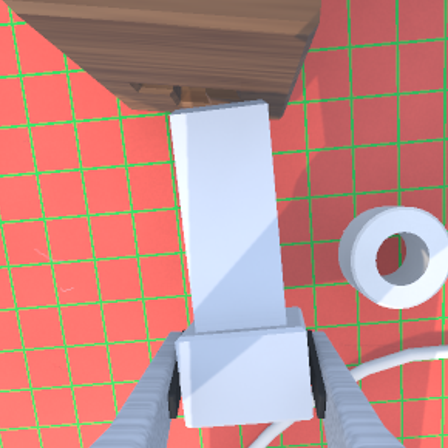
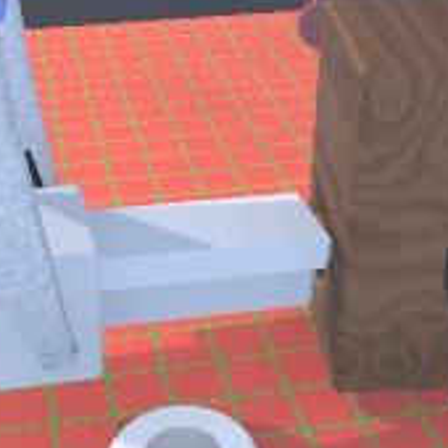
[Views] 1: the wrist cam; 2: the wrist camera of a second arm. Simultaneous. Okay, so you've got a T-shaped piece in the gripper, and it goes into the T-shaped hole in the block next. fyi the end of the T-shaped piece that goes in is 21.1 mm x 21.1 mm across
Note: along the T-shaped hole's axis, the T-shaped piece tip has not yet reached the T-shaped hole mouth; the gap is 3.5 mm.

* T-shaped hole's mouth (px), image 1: (190, 97)
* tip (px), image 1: (222, 113)
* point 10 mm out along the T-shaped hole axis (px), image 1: (188, 142)
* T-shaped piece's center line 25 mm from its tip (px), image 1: (234, 222)
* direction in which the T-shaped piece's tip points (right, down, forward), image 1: [-0.10, -0.98, -0.19]
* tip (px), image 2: (313, 255)
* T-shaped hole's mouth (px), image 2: (321, 247)
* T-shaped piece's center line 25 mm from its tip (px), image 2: (203, 266)
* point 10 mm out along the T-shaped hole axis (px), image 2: (278, 248)
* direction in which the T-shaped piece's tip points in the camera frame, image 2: [0.97, -0.09, 0.22]
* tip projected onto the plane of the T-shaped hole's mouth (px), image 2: (329, 255)
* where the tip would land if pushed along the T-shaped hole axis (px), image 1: (223, 97)

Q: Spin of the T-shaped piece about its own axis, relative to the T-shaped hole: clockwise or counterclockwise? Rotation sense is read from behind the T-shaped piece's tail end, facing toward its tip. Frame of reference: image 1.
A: counterclockwise

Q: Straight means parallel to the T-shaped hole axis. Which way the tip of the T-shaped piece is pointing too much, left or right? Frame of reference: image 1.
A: It points too much to the left.

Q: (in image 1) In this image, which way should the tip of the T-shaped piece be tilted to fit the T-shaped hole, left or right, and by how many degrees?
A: Right, 9 degrees

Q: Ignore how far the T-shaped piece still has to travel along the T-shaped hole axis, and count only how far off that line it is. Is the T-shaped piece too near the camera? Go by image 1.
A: Yes

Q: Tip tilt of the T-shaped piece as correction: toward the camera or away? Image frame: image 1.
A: As correction, the tip should be tilted 3° toward the camera.

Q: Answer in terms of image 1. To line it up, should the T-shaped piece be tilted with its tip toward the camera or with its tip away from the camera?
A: Tilt it 3° with its tip toward the camera.

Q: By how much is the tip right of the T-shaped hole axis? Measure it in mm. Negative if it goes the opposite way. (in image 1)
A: +7.7

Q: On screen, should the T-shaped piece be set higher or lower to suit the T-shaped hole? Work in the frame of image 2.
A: higher

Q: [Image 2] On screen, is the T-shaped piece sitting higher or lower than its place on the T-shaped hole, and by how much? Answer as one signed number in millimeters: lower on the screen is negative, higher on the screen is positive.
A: -1.9 mm

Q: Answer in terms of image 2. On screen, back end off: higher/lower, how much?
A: Lower, 3°
